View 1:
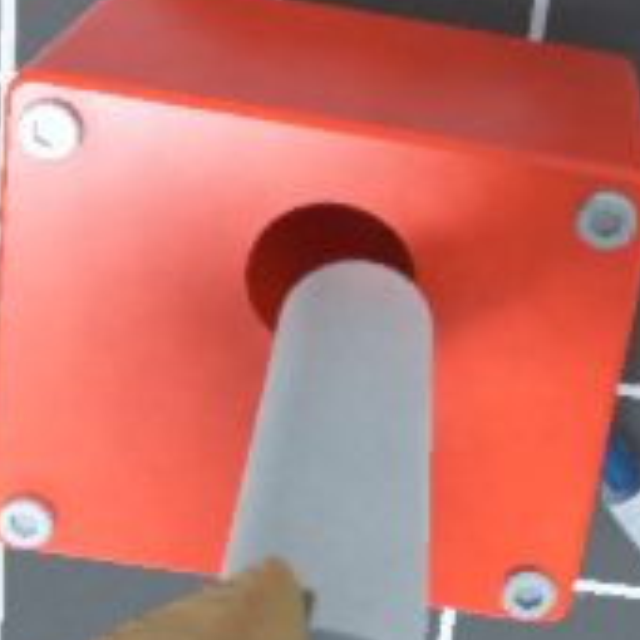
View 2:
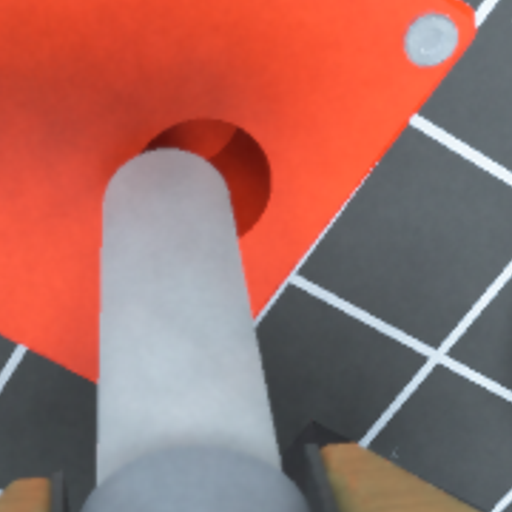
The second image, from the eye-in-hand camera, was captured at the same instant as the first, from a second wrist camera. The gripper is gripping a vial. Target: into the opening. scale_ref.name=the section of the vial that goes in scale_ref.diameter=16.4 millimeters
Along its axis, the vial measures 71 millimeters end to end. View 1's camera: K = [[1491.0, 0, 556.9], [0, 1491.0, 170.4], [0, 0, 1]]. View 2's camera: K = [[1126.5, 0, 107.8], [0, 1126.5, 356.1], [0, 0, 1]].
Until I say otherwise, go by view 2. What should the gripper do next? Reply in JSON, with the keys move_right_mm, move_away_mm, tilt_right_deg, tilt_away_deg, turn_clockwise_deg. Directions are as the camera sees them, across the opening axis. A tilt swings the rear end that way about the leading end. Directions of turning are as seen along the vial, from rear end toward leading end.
{"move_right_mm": 4.9, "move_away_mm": -0.1, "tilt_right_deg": 3, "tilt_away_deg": -2, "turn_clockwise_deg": 0}
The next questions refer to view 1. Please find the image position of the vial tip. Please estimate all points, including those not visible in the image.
[356, 326]
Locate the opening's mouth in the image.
[331, 281]
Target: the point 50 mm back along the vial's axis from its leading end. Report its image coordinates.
[319, 626]
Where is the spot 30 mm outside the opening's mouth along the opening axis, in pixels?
[286, 422]
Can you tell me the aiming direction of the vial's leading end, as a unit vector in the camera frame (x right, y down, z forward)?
[-0.07, -0.37, 0.93]
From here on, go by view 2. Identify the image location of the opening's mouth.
[201, 187]
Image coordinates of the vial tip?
[166, 205]
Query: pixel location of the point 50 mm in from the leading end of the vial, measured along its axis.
[186, 444]
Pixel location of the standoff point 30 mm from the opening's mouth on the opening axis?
[228, 293]
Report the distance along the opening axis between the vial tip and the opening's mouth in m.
0.0030 m
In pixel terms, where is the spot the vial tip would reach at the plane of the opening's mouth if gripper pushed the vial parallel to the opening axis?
[164, 196]
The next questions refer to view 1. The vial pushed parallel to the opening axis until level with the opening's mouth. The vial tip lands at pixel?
[359, 314]
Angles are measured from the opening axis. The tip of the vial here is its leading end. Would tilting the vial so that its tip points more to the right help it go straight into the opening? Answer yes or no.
yes
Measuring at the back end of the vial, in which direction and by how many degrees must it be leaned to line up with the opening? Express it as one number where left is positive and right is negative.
+3.5°
